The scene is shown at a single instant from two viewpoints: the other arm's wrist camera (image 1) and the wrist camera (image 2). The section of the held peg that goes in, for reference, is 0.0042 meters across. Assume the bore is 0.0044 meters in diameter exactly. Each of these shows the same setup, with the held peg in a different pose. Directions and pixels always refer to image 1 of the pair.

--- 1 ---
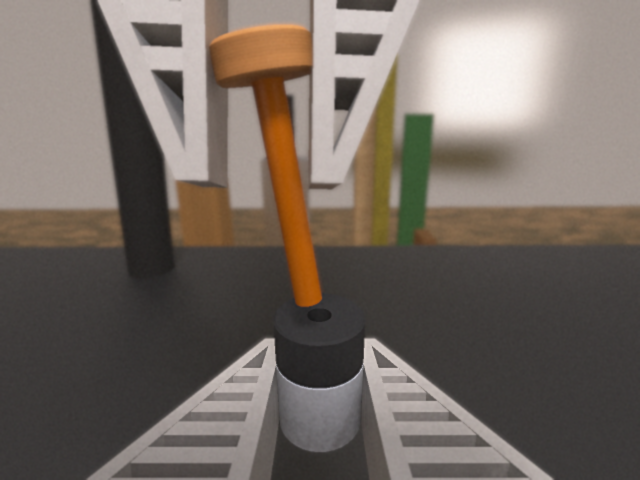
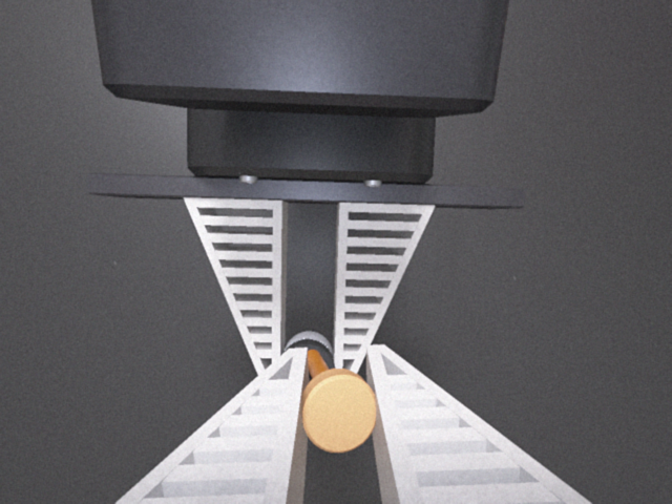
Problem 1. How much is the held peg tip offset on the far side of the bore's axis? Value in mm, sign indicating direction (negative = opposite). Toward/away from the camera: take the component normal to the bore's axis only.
-6.0
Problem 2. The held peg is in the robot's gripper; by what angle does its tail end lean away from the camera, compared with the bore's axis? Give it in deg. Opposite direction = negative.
2
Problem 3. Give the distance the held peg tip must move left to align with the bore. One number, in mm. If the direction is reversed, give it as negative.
-1.8
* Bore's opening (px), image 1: (319, 314)

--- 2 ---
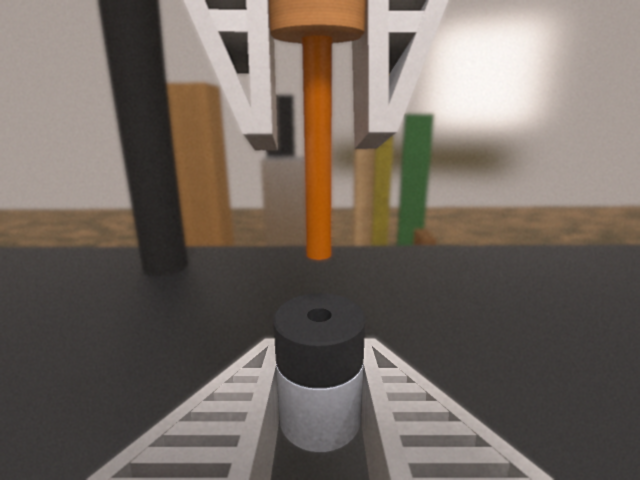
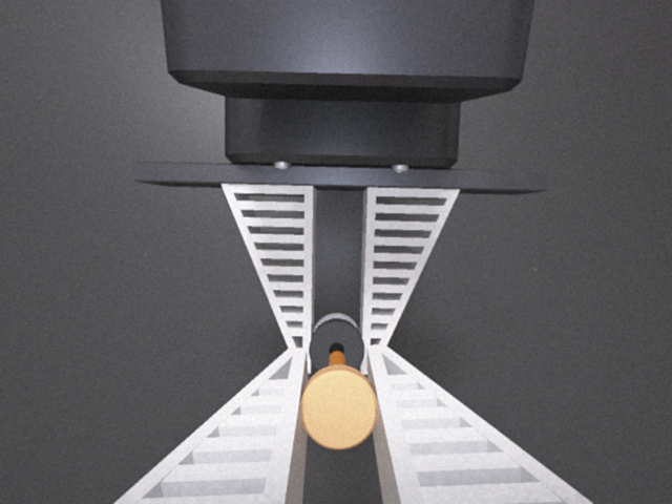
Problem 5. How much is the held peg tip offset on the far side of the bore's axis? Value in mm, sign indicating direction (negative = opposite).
0.0
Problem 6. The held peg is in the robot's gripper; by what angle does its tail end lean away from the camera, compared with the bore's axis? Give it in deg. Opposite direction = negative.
0
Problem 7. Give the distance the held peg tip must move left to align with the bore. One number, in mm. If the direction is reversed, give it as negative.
0.0
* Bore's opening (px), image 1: (319, 314)

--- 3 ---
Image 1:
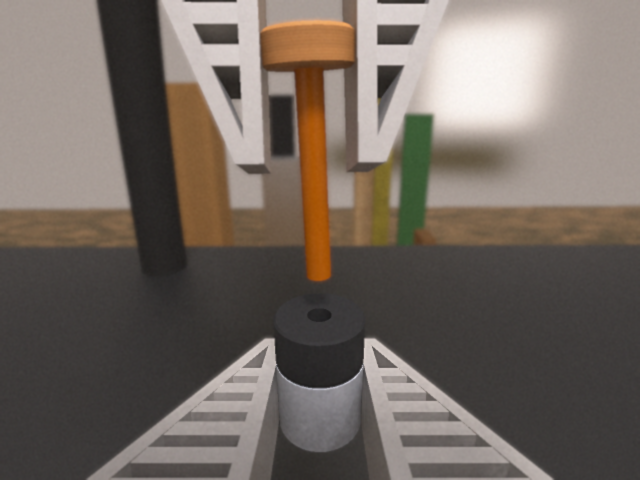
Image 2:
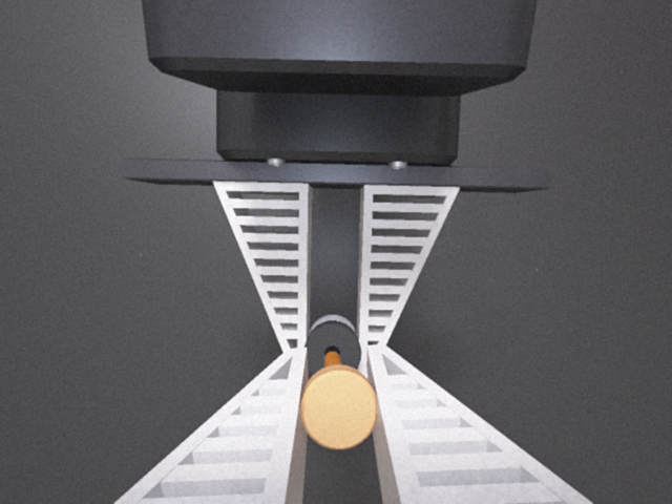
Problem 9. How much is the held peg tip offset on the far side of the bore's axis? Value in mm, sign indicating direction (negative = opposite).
-0.1
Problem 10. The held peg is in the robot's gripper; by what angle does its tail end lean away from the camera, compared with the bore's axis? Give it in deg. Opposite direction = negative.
0
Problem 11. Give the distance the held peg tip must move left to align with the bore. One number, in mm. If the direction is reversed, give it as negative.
0.0
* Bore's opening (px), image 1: (319, 314)

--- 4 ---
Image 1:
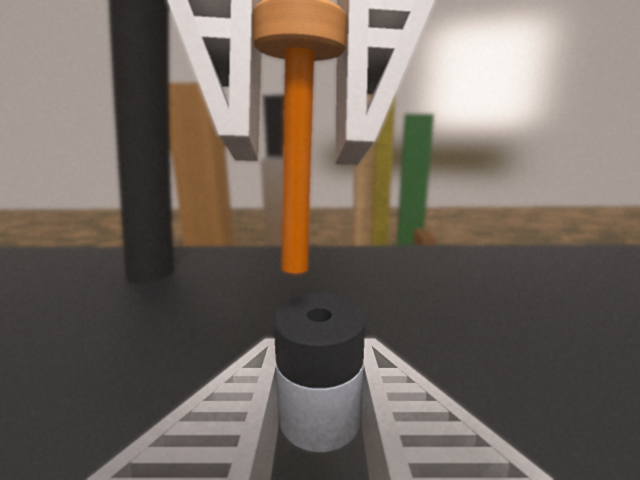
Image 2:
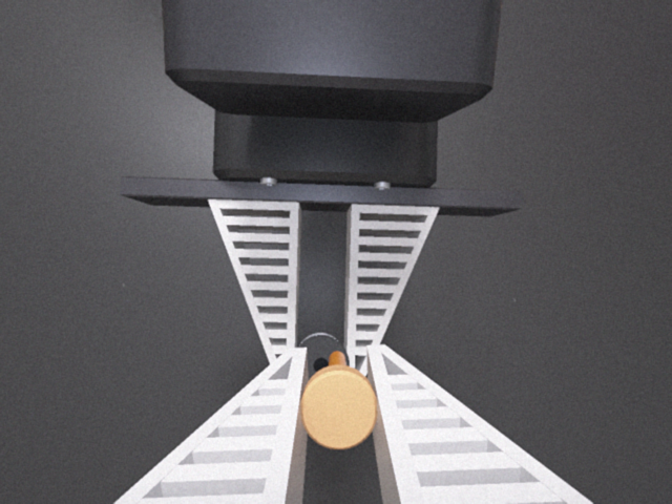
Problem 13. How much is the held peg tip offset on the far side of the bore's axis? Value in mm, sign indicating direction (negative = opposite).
-2.7
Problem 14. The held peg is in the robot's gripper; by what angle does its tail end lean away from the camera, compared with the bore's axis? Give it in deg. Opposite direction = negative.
7
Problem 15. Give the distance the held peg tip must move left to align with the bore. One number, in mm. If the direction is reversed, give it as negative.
-4.0
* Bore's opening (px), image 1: (319, 314)
